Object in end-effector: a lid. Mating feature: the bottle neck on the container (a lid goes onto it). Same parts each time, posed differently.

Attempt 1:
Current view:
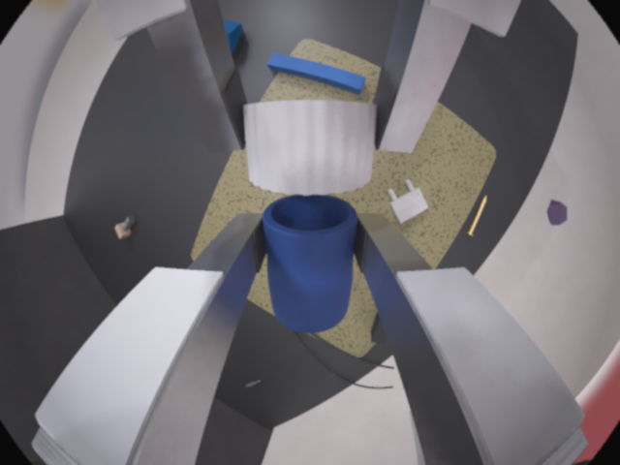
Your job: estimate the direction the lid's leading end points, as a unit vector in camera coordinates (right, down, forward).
[0.00, 0.85, 0.53]
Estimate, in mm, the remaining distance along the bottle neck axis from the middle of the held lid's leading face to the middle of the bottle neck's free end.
18.1 mm

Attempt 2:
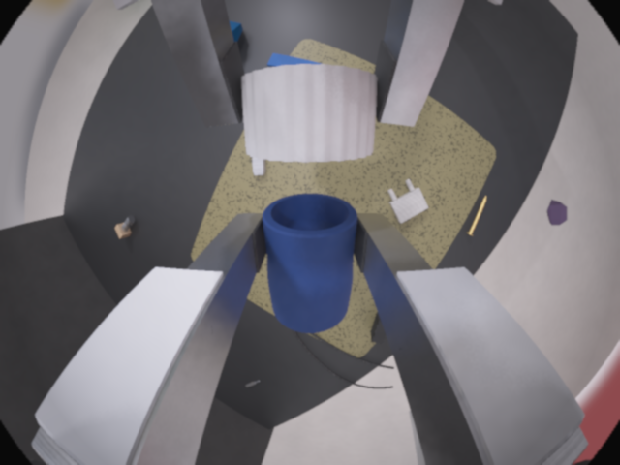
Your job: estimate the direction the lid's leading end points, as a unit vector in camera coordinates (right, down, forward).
[0.00, 0.85, 0.53]
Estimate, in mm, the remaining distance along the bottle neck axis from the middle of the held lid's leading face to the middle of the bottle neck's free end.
29.0 mm

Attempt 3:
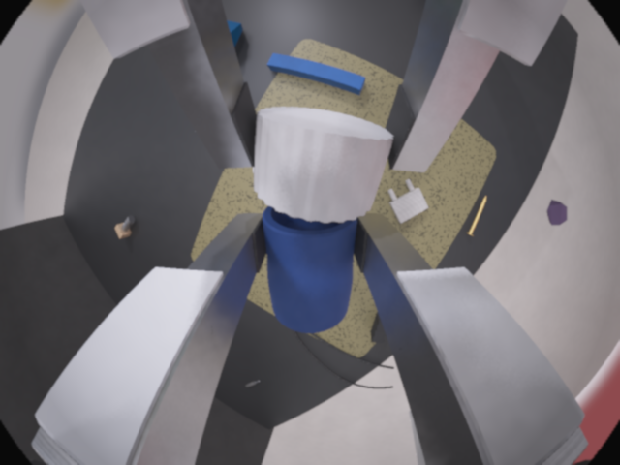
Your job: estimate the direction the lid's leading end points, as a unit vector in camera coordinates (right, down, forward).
[-0.15, 0.77, 0.62]
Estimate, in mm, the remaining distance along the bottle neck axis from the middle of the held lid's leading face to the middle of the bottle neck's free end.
12.2 mm

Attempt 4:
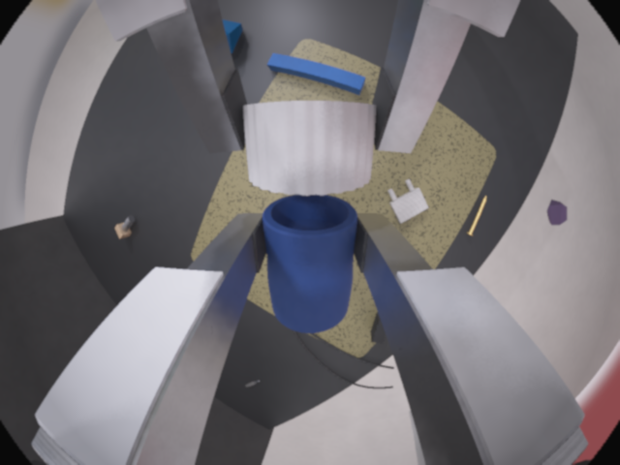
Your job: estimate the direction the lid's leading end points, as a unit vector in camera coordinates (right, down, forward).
[0.00, 0.85, 0.53]
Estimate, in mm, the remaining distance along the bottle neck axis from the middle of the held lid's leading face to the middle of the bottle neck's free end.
17.9 mm
